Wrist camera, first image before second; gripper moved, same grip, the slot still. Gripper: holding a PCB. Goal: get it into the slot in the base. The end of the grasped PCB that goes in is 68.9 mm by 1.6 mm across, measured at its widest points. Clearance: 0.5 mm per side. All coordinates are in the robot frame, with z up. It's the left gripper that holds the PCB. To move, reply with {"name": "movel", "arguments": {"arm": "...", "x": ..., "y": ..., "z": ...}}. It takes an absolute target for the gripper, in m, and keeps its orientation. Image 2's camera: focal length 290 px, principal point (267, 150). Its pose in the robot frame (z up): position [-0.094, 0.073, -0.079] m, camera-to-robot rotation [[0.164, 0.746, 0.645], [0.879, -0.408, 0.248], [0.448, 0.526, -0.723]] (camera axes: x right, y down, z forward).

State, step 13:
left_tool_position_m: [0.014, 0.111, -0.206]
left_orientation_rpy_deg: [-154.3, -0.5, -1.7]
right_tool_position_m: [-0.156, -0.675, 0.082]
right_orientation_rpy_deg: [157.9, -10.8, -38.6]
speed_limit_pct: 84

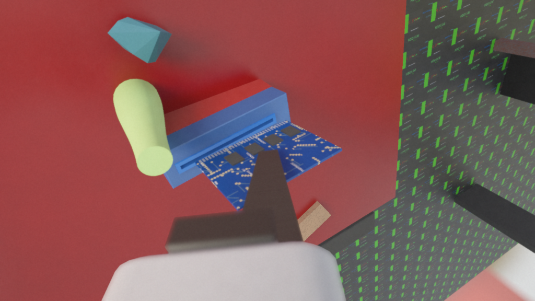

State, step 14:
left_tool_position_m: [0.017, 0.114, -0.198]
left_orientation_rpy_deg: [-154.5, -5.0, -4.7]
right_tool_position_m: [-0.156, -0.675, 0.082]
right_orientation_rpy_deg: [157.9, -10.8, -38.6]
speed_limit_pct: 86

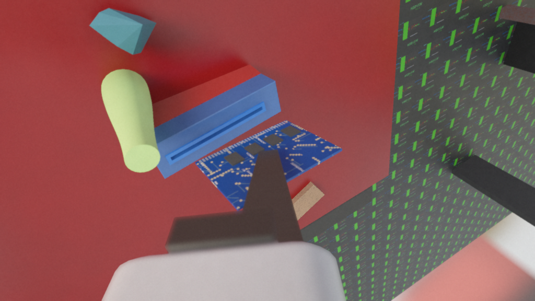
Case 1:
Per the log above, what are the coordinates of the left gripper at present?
[0.017, 0.114, -0.198]

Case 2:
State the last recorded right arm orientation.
[157.9, -10.8, -38.6]

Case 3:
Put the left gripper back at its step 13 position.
{"name": "movel", "arguments": {"arm": "left", "x": 0.014, "y": 0.111, "z": -0.206}}
